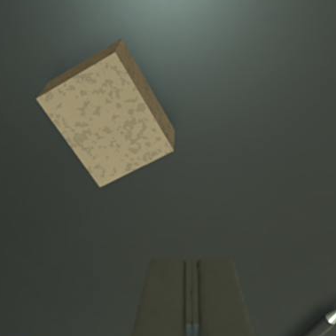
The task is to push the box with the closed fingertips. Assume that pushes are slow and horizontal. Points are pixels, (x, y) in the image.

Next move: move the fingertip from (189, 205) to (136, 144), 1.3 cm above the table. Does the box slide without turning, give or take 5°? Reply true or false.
true
